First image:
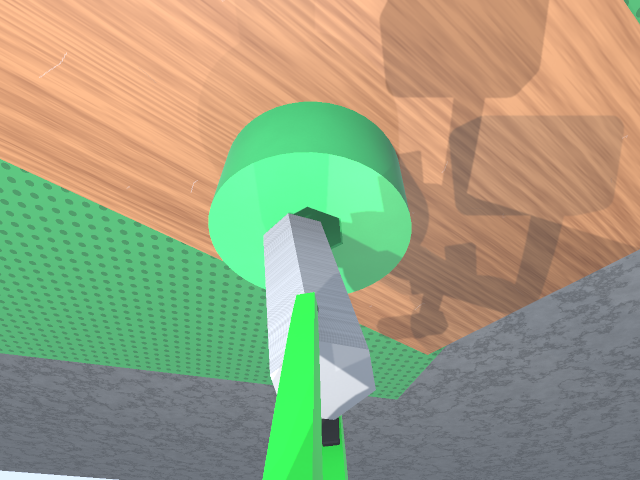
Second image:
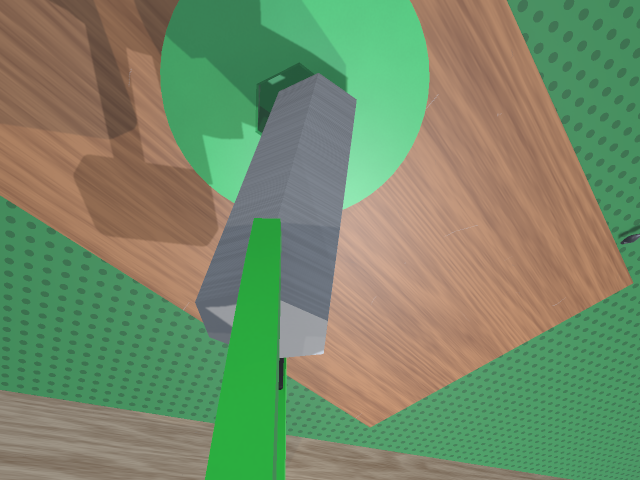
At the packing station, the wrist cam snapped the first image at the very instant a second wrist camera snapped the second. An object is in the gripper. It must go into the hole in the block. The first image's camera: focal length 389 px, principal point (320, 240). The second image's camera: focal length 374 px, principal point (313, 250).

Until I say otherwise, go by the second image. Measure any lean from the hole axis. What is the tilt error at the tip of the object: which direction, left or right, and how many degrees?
Right, 13°
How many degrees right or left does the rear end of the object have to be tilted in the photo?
13° right.
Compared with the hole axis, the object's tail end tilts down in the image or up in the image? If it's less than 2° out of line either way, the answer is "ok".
down
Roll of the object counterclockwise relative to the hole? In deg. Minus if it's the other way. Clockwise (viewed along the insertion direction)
4
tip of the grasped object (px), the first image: (295, 243)
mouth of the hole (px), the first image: (311, 233)
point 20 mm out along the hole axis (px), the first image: (310, 259)
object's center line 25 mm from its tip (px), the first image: (300, 265)
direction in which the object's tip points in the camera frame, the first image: [-0.15, -0.44, 0.88]
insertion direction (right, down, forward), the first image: [0.02, -0.71, 0.70]
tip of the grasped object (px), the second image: (316, 116)
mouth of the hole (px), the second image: (295, 112)
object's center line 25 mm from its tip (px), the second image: (308, 150)
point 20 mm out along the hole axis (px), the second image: (298, 124)
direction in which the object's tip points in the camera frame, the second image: [0.14, -0.76, 0.63]
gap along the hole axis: 6 mm
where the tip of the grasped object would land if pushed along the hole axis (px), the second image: (315, 112)
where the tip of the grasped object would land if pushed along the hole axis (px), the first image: (296, 235)
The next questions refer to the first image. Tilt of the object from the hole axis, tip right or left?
left
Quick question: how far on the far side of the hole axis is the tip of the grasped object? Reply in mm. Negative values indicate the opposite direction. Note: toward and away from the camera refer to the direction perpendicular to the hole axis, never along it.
2
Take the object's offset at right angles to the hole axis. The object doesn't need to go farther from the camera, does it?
No, it doesn't.
